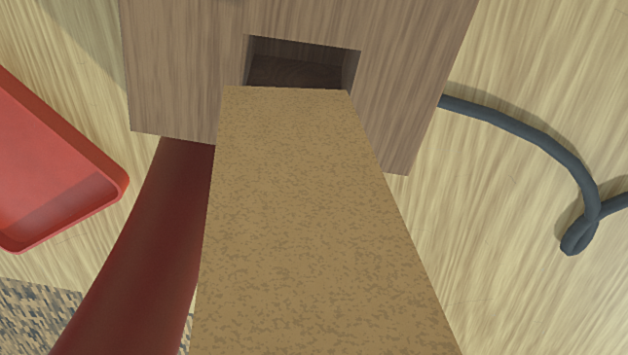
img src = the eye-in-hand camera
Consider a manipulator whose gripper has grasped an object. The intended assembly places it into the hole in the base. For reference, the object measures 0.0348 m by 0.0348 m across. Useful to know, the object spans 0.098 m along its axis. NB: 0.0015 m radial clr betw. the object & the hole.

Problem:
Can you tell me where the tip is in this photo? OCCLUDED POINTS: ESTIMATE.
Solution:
(280, 140)
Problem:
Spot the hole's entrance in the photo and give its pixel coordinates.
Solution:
(294, 88)
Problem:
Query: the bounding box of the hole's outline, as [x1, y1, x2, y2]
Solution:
[236, 33, 361, 137]
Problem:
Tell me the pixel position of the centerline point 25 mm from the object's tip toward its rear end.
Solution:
(285, 184)
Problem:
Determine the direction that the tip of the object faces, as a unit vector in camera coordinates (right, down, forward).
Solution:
[0.03, -0.42, 0.91]
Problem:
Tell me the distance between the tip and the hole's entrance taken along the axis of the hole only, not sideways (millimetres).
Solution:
28.2
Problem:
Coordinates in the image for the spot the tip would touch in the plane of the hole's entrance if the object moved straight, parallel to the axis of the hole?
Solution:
(289, 84)
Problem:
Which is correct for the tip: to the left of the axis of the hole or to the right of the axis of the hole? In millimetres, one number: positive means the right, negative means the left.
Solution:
-1.7
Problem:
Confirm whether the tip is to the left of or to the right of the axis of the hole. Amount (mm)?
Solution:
1.7 mm left
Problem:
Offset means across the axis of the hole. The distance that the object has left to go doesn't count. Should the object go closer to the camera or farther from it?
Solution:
Farther
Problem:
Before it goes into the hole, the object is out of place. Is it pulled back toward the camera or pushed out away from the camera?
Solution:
Pulled back
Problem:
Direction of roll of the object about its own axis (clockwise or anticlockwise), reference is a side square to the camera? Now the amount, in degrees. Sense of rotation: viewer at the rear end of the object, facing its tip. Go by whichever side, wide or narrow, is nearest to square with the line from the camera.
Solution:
9° clockwise
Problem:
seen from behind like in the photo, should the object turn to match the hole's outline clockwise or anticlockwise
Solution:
clockwise
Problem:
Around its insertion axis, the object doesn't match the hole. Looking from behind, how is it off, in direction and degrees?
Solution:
Counter-clockwise by 3°
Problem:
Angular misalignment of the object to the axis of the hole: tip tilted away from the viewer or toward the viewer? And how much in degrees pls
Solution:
17° away
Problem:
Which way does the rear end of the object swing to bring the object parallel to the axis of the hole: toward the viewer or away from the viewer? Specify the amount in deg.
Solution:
17° away
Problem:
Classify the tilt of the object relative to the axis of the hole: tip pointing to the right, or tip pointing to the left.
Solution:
Left
